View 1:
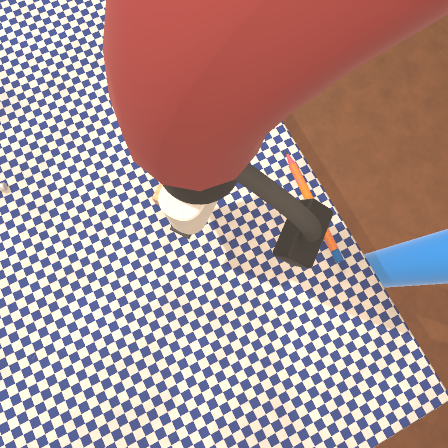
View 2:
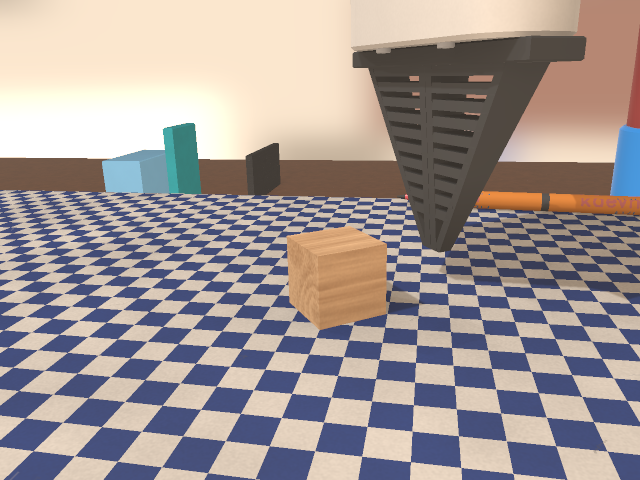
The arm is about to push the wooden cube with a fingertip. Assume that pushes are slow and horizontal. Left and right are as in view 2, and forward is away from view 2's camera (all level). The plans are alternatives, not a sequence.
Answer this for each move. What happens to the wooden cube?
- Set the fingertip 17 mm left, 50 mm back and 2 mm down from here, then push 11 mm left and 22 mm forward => It slides, and turns counterclockwise by about 25° (seen from above).
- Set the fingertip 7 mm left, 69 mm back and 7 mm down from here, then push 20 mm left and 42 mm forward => It slides, and turns counterclockwise by about 30° (seen from above).
